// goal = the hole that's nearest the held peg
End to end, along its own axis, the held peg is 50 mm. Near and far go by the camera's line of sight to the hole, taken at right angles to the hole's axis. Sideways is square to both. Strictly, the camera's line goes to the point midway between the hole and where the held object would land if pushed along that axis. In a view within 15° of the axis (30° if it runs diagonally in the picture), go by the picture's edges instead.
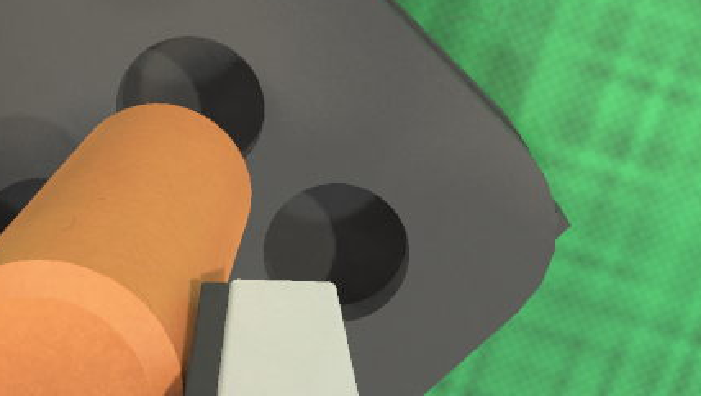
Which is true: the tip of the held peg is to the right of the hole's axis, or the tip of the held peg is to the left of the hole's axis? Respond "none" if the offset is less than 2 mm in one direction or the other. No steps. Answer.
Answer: none
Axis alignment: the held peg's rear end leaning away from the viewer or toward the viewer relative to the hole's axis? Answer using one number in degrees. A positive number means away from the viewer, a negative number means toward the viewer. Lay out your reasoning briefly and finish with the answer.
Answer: If it were straight, the held peg would be seen about 20° from end-on
It's seen about 21° from end-on
Its rear end leans 21 - 20 = 1° away from the viewer, so its tip points toward the viewer
=> 1
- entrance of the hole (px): (190, 109)
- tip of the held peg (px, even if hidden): (163, 186)
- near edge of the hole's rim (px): (219, 42)
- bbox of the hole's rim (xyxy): [116, 36, 264, 180]
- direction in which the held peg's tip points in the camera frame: [0.06, -0.17, 0.98]
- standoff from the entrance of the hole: 32.1 mm
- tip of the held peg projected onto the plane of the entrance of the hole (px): (193, 114)
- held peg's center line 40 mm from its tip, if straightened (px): (98, 340)
